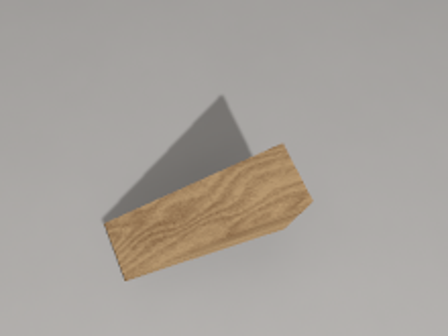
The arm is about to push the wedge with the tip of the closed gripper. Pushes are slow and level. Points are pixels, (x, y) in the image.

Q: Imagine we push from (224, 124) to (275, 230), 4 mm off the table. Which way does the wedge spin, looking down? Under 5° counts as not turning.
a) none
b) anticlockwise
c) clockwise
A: c
